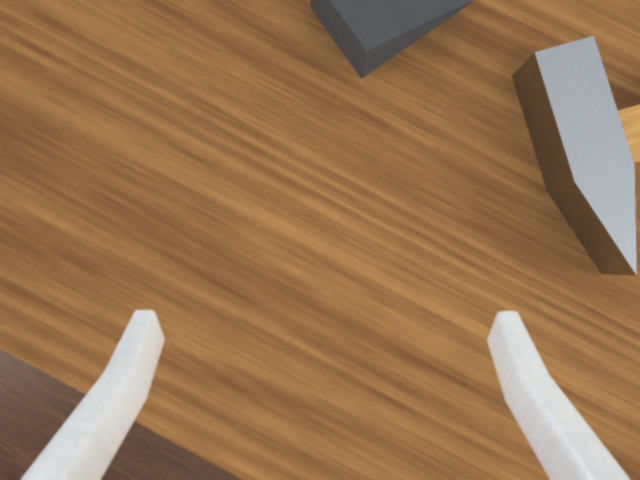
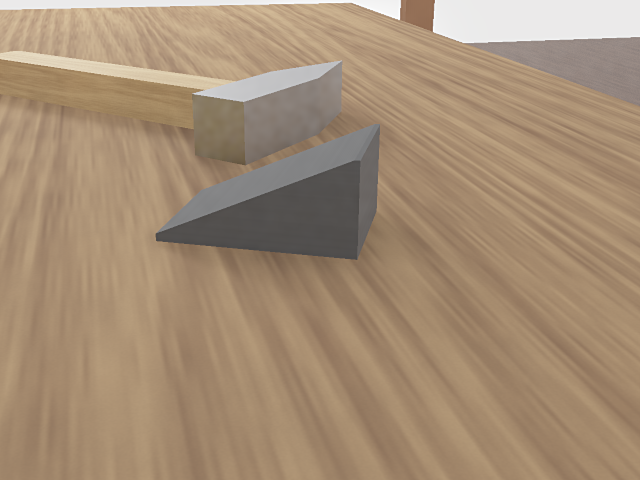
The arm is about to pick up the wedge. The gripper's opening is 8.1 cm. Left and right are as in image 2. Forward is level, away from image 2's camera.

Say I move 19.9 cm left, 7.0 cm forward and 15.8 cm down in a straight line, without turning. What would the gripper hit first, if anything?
The hammer
